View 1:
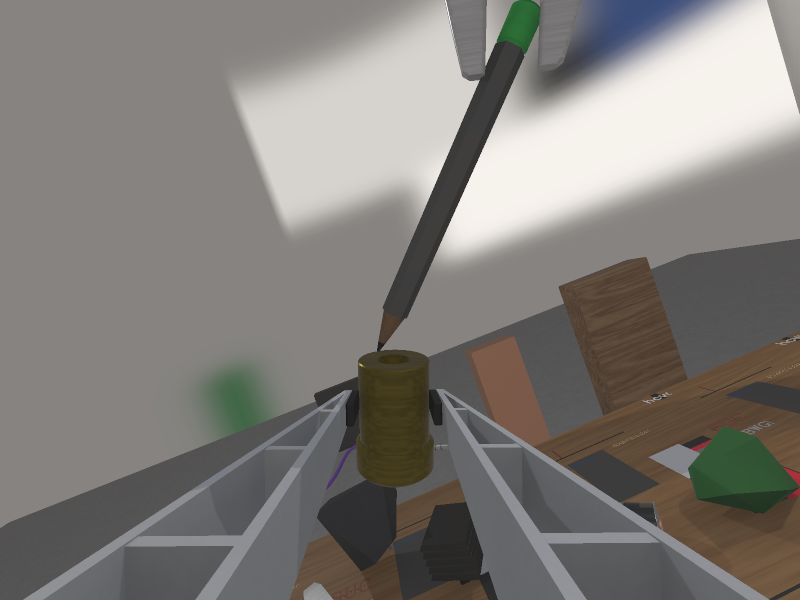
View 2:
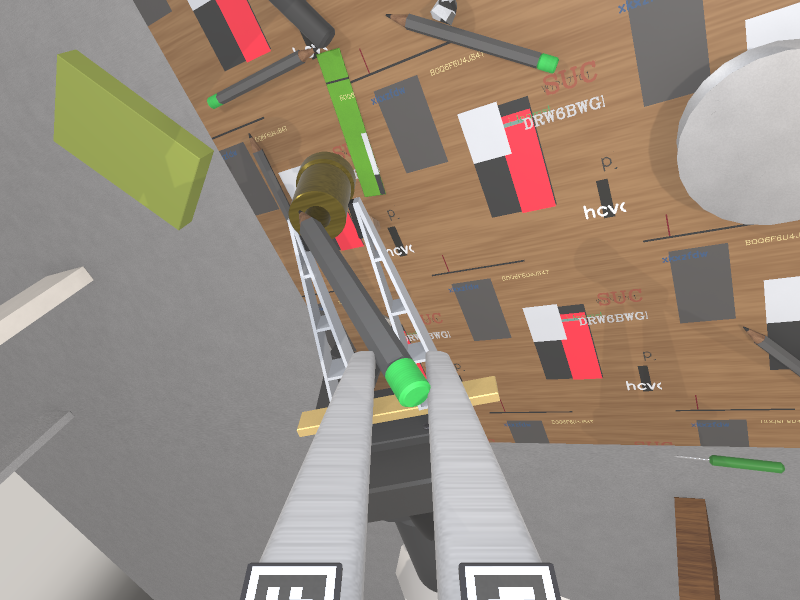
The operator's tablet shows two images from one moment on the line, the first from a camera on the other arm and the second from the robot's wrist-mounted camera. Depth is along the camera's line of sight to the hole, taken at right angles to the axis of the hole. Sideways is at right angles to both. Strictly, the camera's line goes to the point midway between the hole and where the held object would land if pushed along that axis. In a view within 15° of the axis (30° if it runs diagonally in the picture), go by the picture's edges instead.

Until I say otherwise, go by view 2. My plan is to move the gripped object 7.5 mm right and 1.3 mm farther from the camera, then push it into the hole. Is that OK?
No. Swing the gripped object's tail end 23 deg left and 9 deg farther from the camera, pivoting on its leading end. Then make that move, and push it straight in.
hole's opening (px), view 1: (393, 359)
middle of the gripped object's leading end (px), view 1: (378, 350)
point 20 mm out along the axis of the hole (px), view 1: (392, 299)
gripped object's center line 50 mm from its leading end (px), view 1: (438, 213)
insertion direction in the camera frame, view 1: [0.01, 0.99, 0.15]
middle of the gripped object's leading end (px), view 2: (299, 211)
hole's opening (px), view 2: (317, 217)
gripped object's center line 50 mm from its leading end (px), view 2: (340, 275)
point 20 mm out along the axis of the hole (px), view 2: (310, 243)
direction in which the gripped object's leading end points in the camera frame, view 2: [-0.41, -0.55, 0.72]
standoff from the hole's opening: 1.4 mm
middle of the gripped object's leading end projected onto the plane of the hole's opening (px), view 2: (300, 209)
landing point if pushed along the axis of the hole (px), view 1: (378, 354)
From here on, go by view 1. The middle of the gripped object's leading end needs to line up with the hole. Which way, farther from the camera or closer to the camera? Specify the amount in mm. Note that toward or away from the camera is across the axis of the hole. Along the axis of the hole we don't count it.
closer, 5.6 mm
